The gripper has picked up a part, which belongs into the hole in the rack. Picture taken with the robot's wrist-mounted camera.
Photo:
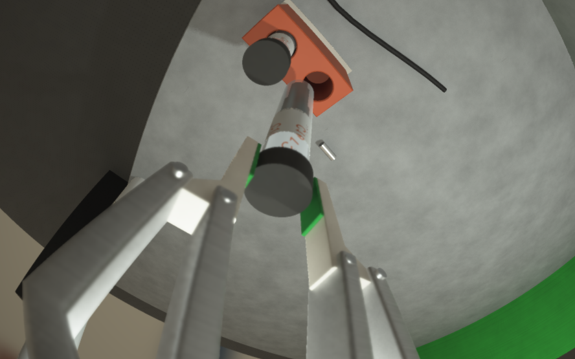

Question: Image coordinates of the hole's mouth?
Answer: (317, 86)

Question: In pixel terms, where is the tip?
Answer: (298, 93)

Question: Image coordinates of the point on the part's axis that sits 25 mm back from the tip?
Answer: (296, 104)

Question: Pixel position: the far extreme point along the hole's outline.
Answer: (315, 101)

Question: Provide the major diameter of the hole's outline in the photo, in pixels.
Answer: 31 px

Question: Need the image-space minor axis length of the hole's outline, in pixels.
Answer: 29 px

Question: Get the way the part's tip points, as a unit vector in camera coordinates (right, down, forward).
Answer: [0.11, -0.57, 0.82]

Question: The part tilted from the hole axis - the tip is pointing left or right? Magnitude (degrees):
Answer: 0.0°

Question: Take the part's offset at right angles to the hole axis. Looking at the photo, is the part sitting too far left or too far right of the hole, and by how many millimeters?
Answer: Too far left, 15.3 mm

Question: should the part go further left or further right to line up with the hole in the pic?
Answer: further right

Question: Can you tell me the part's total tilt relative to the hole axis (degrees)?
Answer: 0.0°
